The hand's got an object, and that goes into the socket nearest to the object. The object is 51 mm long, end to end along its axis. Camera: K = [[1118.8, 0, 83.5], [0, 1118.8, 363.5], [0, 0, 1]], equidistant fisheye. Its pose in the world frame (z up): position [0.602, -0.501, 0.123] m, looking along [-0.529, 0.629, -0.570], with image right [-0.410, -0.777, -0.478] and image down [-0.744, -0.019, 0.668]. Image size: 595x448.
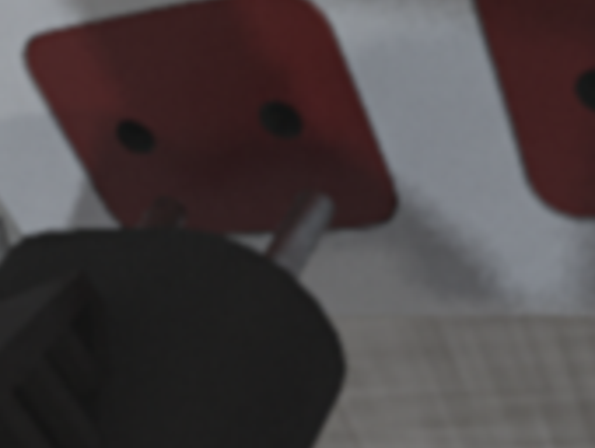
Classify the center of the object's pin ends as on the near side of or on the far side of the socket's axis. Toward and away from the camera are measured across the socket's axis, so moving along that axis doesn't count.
far side
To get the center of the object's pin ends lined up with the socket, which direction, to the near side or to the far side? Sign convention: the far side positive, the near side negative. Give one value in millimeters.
-3.7
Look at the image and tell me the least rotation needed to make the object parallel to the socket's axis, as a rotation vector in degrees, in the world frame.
[3, 0, 0]
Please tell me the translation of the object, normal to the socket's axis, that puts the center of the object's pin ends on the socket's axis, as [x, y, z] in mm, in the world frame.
[8.1, 2.7, 0.7]
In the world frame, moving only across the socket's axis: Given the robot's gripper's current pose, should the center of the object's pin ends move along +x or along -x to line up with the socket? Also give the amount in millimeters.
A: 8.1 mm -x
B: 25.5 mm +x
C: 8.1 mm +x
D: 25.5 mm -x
C
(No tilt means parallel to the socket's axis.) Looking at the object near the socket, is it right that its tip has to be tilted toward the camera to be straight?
No
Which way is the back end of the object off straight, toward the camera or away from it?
Away from the camera, by 2°.
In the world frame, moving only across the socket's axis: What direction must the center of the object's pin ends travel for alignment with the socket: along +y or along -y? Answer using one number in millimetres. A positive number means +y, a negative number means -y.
2.7
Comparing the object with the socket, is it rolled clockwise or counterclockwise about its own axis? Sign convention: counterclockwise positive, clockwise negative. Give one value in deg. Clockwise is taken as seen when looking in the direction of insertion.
0
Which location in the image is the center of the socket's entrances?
[205, 128]
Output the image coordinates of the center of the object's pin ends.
[241, 204]
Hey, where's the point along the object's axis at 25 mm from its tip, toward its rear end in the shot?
[136, 369]
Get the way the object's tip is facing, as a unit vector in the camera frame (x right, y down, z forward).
[0.49, -0.72, 0.49]
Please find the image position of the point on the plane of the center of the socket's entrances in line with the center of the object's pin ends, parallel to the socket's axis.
[253, 184]
